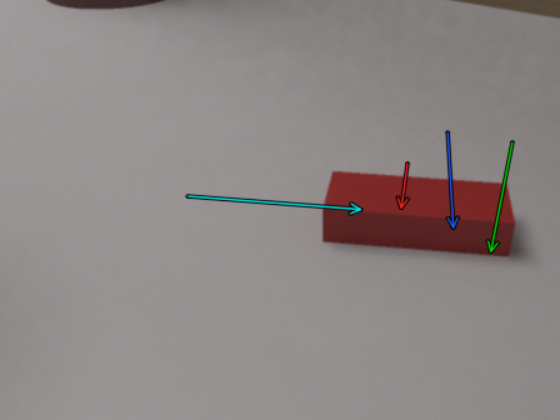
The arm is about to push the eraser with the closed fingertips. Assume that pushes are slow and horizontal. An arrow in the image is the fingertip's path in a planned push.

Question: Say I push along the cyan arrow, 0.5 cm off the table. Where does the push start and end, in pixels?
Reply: From [187, 196] to [360, 209]

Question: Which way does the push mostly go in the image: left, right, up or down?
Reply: right

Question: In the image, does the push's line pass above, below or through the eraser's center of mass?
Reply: Through it

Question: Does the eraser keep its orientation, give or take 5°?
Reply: Yes.
